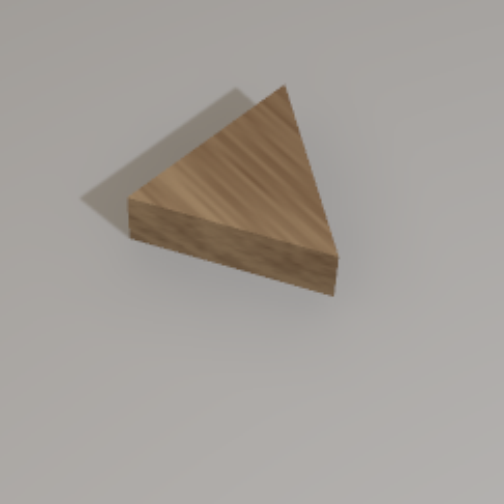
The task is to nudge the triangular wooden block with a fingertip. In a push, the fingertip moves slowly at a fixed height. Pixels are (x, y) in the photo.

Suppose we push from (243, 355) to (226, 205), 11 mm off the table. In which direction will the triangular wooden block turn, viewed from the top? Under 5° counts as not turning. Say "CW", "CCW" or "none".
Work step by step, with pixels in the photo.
In the photo, it goes mostly up.
The center of mass is at (249, 198).
The push's line passes left of the center of mass.
Pushing up, left of the center of mass, turns it clockwise.
Answer: CW
